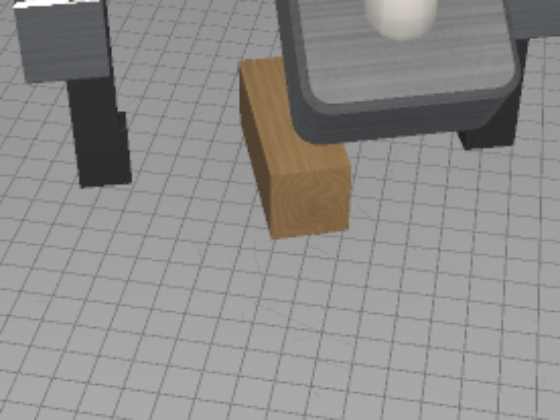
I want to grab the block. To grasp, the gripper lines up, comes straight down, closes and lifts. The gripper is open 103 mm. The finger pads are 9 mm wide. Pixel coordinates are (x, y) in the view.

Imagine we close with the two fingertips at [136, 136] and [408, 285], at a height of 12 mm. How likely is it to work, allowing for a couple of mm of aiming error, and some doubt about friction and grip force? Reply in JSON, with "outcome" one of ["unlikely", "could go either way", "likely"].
{"outcome": "unlikely"}
